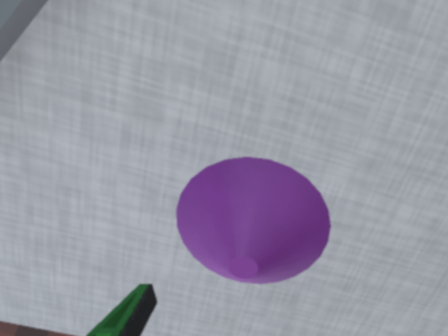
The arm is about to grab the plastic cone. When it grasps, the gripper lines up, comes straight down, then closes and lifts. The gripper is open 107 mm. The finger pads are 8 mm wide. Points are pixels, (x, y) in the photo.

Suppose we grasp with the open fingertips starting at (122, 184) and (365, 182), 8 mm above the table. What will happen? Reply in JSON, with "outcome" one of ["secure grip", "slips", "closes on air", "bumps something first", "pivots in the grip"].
{"outcome": "slips"}
